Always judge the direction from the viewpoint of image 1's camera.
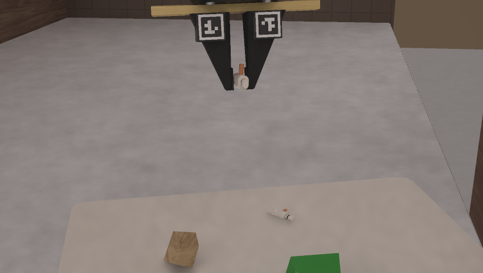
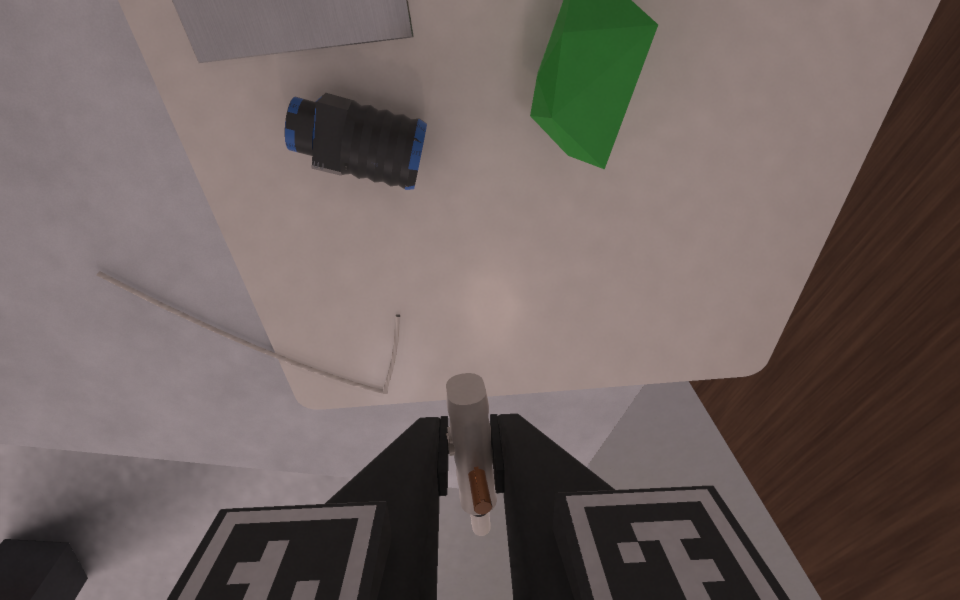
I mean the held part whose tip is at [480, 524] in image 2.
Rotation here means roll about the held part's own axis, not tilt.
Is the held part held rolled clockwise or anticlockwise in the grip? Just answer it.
clockwise
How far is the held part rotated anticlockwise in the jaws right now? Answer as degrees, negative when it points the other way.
-6
